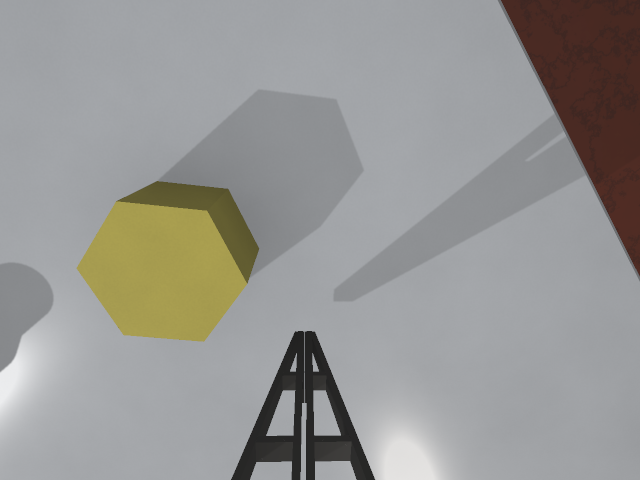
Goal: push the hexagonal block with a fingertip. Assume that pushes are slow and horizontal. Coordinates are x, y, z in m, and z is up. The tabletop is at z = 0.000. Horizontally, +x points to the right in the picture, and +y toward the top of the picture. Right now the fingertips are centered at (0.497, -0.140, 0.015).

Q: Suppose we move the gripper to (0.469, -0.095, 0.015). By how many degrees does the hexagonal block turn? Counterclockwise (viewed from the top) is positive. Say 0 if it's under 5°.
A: 24
